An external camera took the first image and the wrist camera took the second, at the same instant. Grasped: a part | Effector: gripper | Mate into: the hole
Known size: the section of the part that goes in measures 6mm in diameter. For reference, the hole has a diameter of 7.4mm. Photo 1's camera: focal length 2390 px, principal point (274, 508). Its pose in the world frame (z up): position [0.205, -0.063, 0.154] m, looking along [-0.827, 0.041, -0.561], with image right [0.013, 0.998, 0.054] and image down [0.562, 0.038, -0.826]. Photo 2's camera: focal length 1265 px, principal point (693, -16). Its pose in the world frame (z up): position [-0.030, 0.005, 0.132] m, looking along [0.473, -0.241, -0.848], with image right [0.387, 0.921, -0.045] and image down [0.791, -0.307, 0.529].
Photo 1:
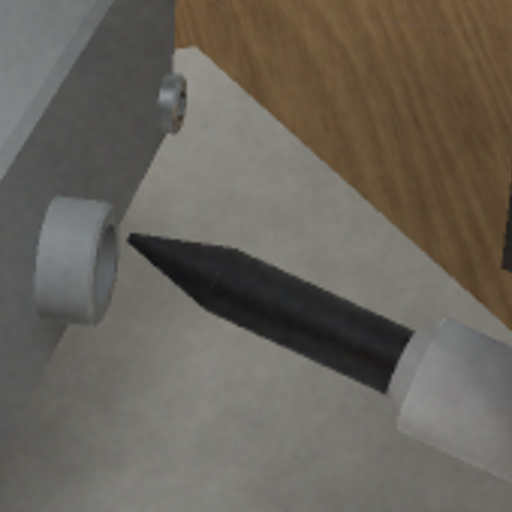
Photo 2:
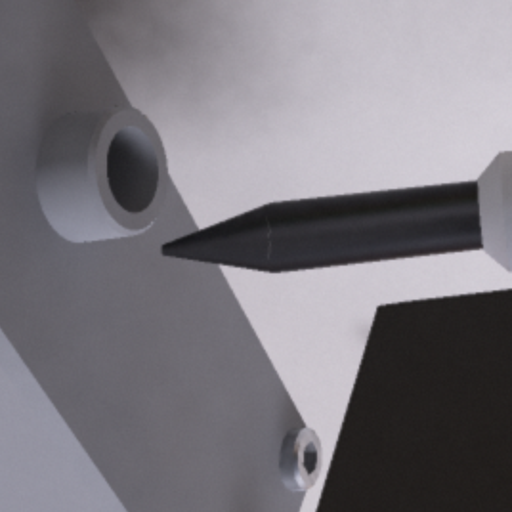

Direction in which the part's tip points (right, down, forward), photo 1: [-0.89, -0.42, 0.16]

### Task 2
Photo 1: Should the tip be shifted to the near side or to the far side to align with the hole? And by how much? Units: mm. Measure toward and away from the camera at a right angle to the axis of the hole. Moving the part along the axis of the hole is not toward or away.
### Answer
Far side, 6.7 mm

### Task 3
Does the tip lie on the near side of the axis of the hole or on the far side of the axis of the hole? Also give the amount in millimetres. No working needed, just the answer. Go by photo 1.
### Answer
Near side, 6.7 mm

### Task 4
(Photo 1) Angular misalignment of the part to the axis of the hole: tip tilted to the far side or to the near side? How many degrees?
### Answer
Far side, 4°

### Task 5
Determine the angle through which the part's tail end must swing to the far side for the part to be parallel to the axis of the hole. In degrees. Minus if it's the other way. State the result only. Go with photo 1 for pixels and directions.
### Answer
4
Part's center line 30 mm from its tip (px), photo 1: (441, 382)
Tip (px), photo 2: (162, 250)
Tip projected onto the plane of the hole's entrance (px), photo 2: (128, 254)
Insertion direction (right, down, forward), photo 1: [-0.98, -0.14, 0.12]
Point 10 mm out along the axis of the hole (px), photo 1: (215, 280)
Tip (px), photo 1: (129, 237)
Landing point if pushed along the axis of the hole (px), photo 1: (94, 232)
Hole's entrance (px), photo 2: (133, 169)
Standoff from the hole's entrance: 3.1 mm
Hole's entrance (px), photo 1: (106, 265)
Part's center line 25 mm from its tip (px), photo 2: (465, 216)
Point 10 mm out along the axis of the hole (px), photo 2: (241, 154)

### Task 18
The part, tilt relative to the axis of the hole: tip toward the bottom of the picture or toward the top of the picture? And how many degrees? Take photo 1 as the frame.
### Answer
Up, 16°
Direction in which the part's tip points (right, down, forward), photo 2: [-0.99, 0.09, -0.14]

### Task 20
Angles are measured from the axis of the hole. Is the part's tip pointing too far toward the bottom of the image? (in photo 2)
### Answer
No

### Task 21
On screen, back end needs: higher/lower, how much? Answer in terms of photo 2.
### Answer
Higher, 2°
